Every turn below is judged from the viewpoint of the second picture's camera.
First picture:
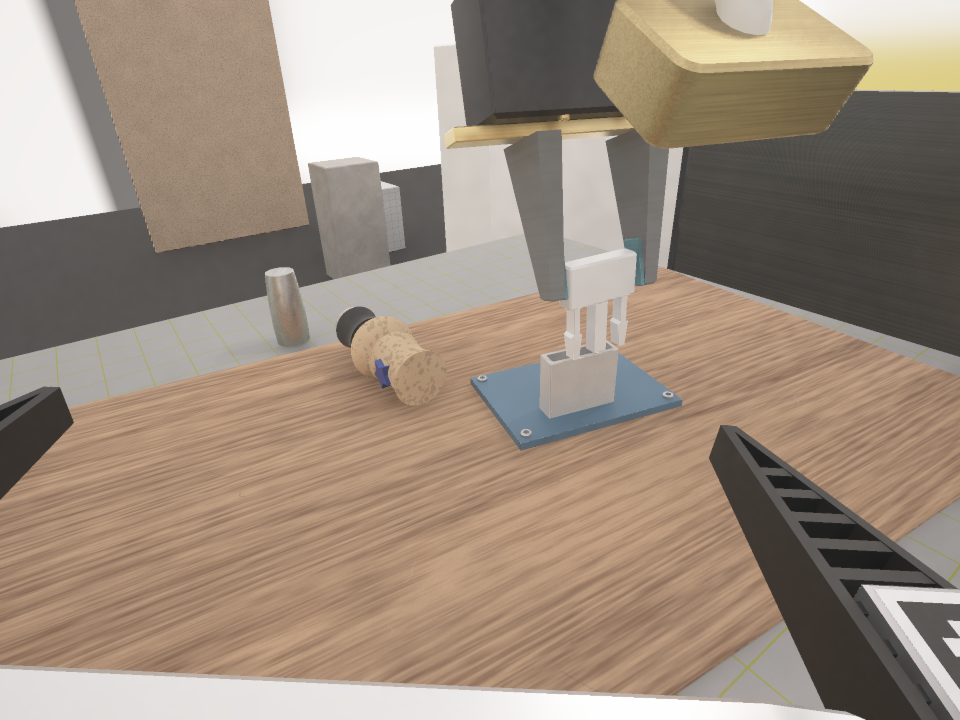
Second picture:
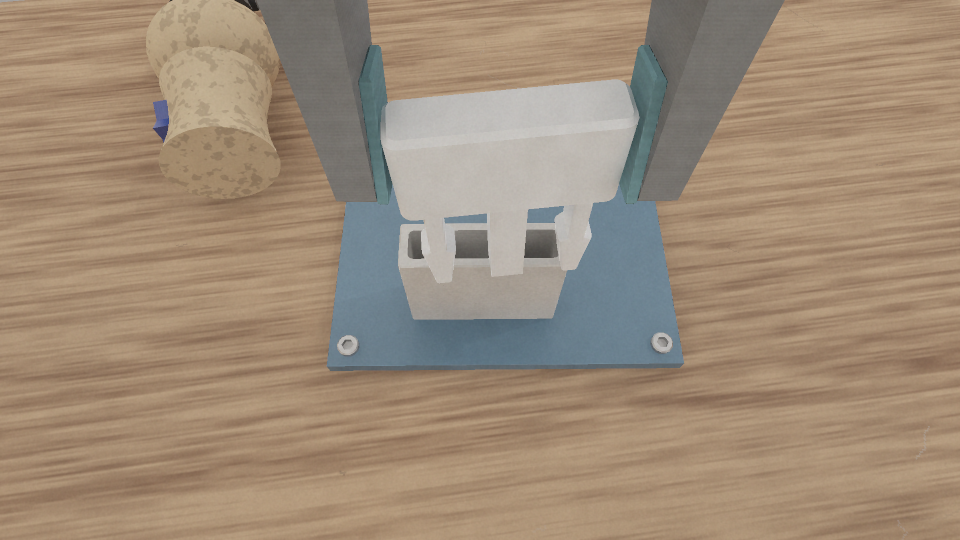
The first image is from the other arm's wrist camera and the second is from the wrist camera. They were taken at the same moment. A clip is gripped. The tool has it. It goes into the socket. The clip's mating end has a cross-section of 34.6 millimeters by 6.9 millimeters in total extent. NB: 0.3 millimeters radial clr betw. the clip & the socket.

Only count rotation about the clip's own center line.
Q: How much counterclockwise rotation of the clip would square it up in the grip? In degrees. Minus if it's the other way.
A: -5
